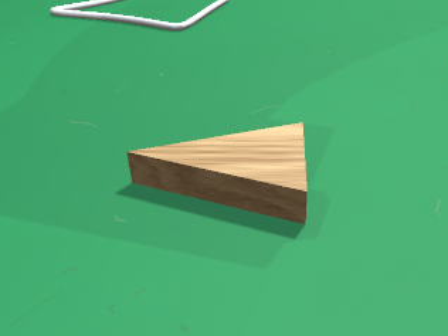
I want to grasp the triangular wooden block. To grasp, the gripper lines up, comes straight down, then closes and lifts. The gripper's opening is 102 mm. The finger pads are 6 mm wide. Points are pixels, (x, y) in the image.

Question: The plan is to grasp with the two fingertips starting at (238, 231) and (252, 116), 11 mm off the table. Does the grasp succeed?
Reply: Yes
